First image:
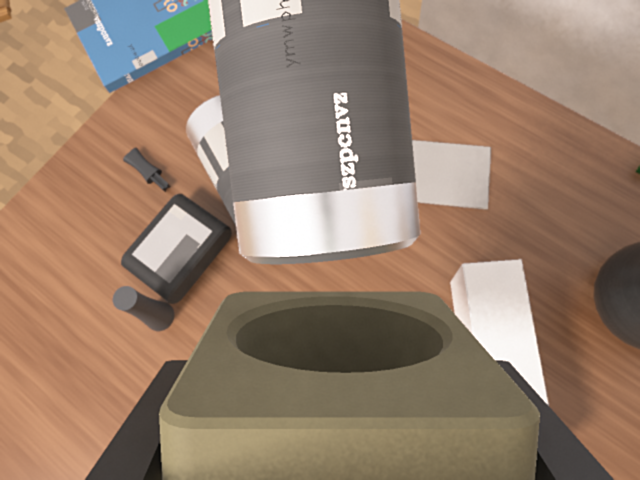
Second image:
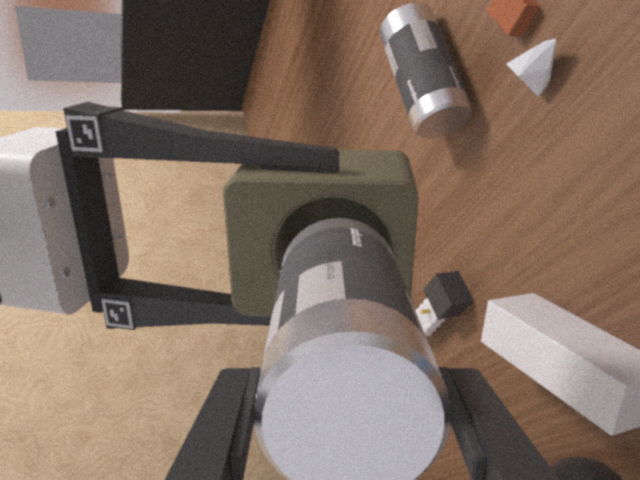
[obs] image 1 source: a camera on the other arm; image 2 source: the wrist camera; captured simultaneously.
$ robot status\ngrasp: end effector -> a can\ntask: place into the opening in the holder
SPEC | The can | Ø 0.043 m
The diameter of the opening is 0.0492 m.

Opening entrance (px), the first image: (338, 326)
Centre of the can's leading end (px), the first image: (330, 250)
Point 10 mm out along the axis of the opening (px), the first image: (338, 286)
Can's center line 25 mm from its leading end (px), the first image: (318, 145)
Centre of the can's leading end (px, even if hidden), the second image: (338, 271)
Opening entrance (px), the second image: (333, 255)
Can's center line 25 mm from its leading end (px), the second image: (340, 297)
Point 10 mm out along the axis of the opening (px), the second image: (331, 266)
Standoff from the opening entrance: 0.0181 m
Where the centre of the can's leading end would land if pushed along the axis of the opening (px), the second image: (340, 251)
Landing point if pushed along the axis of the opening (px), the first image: (329, 322)
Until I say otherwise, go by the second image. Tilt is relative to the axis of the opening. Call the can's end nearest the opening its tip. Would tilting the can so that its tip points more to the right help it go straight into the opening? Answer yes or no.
yes
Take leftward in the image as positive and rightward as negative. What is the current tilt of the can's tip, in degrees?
4.0°
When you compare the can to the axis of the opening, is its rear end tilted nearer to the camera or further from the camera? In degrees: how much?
6.7° nearer
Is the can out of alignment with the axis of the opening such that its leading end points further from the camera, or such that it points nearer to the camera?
Further
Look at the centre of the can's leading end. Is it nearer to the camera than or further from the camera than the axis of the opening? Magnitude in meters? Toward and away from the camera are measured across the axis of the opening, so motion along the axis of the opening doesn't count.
0.0023 m nearer
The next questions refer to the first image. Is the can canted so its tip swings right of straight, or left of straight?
Right
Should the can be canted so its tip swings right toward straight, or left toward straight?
Left
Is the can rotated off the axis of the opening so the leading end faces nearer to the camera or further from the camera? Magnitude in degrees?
4.4° nearer
